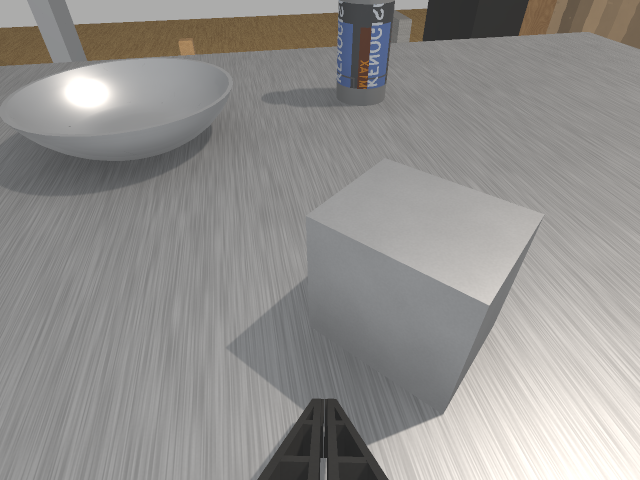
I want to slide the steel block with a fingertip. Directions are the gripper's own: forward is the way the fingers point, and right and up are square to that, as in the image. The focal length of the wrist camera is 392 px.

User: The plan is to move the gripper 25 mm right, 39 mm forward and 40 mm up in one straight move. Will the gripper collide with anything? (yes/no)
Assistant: yes

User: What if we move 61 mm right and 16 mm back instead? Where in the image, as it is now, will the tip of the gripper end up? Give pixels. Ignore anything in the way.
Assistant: (536, 443)

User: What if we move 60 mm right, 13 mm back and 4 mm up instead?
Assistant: (527, 425)
